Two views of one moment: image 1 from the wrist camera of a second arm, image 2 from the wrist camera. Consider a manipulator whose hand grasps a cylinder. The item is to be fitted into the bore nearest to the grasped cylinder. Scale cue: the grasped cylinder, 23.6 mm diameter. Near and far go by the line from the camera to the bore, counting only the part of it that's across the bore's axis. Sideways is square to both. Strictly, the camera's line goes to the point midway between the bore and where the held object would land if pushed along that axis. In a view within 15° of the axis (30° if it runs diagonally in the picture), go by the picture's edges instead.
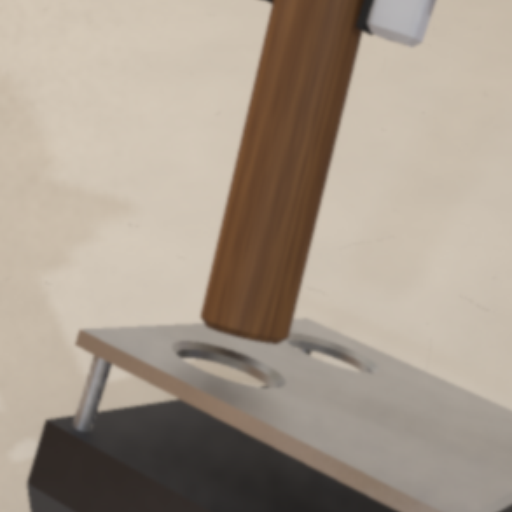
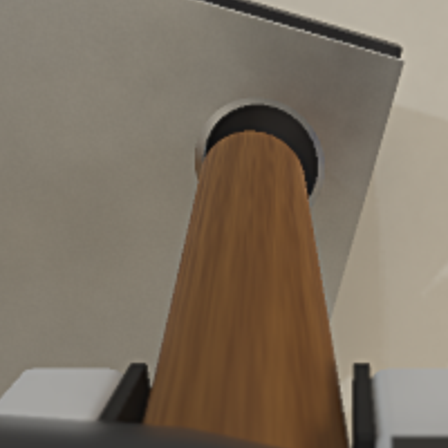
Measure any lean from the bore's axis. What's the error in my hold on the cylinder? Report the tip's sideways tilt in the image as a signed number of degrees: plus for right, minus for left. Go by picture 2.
-8°
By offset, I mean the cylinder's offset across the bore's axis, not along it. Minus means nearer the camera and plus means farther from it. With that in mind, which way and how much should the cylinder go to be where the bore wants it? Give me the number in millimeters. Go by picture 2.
-1.4 mm
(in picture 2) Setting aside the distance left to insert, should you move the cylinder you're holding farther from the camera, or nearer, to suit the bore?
Nearer
